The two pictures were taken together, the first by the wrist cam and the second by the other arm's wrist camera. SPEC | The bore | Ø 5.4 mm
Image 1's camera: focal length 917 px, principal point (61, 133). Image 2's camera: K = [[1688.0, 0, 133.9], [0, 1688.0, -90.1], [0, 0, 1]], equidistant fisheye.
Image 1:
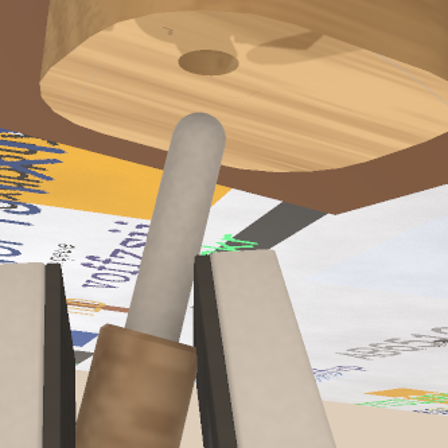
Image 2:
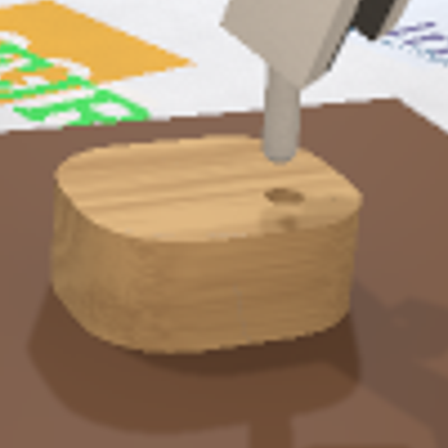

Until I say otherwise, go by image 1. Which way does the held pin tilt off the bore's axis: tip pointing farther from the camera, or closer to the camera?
closer
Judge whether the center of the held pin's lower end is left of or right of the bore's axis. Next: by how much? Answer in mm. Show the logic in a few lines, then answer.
Tip at (204, 114), bore at (208, 63)
Gap along the axis ≈ 4.4 mm
Pushed straight in, it lands at (207, 69)
Its miss has a component of 0.5 px left
Scale that way ≈ 11.23 px/mm
Offset = 0.5 / 11.23 = 0.0 mm
Answer: 0.0 mm
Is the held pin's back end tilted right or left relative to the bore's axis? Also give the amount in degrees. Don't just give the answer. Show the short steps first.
Tip at (204, 114)
20 mm back along its center line: (151, 336)
If it were straight, that would be at (191, 341)
The difference has a component of 41.6 px left
At about 12.1 px/mm, that's 41.6 / 12.1 = 3.4 mm
Its back end leans asin(3.4 / 20) = 10° that way, so its tip points right
Answer: 10° left
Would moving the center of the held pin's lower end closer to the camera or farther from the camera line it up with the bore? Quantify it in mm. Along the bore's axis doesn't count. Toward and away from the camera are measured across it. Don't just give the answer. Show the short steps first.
Image 1: tip at (204, 114), bore at (208, 63)
Image 2: tip at (279, 163), bore at (284, 196)
Let g be the gap along the axis, d the offset away from image 1's camera, and s the offset to the right in image 1
s ≈ 0.0 mm
In image 1 it looks 4.5 mm out along the axis: 0.91 g + 0.42 d = 4.5
In image 2 it looks -1.1 mm across the axis (right is positive): -0.87 d - 0.49 s = -1.1
Solving: g = 4.4 mm, d = 1.3 mm
Answer: 1.3 mm closer
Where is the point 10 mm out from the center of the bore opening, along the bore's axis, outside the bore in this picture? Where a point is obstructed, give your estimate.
(202, 168)
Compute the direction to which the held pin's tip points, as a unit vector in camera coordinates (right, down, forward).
[0.26, -0.95, 0.18]
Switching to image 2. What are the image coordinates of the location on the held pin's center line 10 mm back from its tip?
(283, 88)
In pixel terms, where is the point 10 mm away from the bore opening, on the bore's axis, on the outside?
(290, 126)
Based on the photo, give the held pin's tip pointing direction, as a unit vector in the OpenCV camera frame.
[-0.05, 1.00, 0.02]
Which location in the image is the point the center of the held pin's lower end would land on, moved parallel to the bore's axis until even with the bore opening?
(276, 193)
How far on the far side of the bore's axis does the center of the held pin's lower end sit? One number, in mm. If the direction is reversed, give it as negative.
0.7
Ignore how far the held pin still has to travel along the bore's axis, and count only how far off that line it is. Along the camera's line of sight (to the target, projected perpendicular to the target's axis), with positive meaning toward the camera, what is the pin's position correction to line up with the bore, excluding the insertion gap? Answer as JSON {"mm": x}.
{"mm": 0.7}
